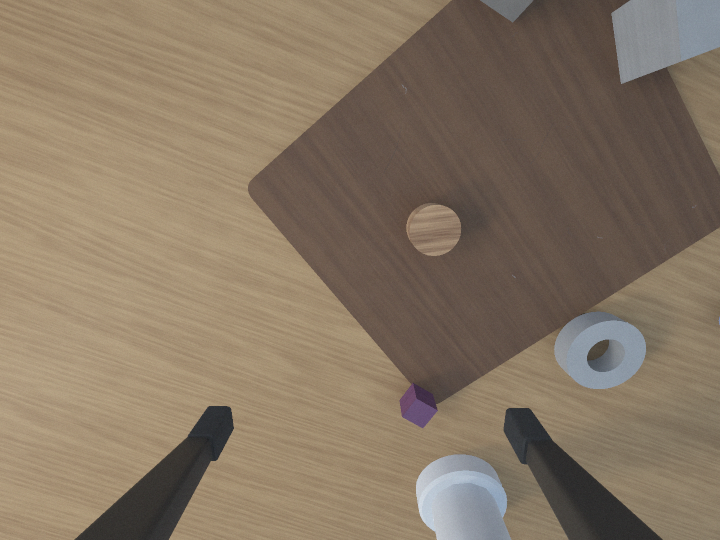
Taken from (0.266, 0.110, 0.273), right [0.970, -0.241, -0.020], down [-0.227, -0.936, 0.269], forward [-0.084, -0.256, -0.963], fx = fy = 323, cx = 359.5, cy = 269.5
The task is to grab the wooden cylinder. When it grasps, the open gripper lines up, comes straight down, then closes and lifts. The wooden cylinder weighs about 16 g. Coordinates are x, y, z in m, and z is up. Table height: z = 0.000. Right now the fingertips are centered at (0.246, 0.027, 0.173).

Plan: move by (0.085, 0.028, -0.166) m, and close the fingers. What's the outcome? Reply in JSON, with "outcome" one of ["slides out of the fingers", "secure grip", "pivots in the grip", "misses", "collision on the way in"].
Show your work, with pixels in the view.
Open fingertips: (398, 226) and (521, 226)
Their height above the table: 0.007 m
Way in: clear.
The fingers overlap it by 0.015 m from their tips.
Width at the pads: 0.039 m
Once gripped, the pads press on it head-on.
Weight: about 16 g
Center of mass: (432, 228), 0.001 m horizontally from the middle of where it's gripped
The pads can hold that.
Answer: {"outcome": "secure grip"}
